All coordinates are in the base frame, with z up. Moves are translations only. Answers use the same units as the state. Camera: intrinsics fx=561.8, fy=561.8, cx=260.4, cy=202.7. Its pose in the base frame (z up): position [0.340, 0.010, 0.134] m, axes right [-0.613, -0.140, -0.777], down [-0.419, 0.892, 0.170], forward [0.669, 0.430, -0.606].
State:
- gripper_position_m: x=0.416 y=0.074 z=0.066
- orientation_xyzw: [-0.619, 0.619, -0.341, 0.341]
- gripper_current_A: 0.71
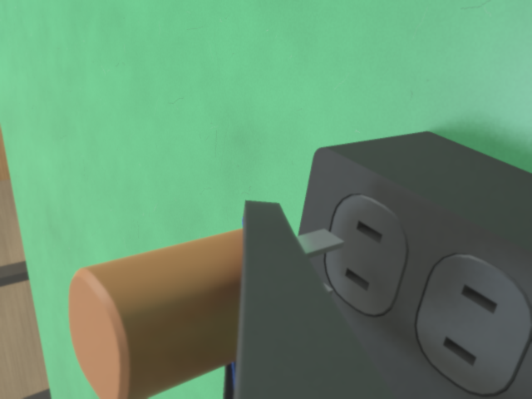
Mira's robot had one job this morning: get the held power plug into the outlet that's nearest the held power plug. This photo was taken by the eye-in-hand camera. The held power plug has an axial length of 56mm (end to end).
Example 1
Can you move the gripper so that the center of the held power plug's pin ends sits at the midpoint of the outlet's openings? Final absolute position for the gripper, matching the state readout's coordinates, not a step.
x=0.412 y=0.072 z=0.060

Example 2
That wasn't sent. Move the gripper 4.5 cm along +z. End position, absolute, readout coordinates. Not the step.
x=0.416 y=0.074 z=0.111
